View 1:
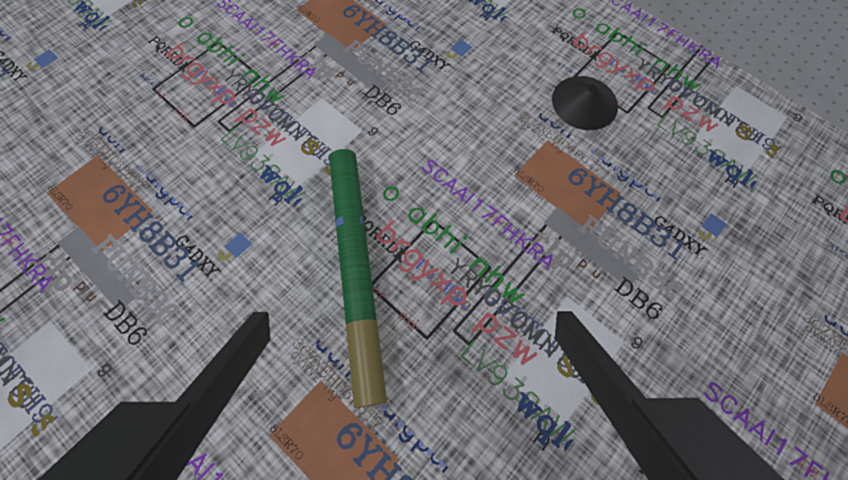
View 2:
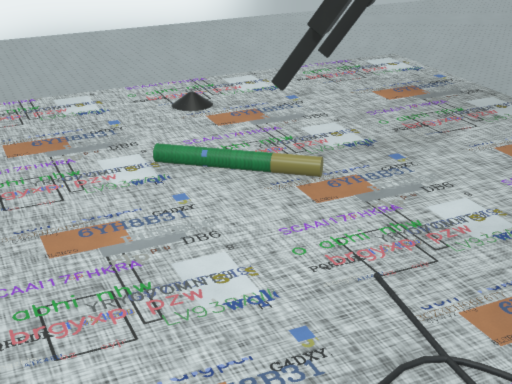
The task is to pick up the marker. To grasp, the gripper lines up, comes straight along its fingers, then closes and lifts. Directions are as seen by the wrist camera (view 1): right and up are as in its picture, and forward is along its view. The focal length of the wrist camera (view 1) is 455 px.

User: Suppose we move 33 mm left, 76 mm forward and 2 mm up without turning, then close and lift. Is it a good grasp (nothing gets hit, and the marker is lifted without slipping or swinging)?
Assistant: Yes.

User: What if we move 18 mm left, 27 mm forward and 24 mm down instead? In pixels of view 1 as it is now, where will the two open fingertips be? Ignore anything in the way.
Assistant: [249, 370] and [493, 369]

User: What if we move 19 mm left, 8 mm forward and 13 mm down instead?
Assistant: [227, 356] and [498, 355]

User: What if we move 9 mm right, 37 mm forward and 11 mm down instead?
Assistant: [320, 335] and [551, 334]

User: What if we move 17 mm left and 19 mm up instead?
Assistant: [222, 270] and [506, 270]

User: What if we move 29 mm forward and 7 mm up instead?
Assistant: [293, 296] and [535, 295]

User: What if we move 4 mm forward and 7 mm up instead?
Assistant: [274, 302] and [551, 302]

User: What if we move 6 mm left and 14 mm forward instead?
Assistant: [266, 318] and [528, 317]

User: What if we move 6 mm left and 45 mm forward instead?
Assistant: [290, 306] and [512, 305]
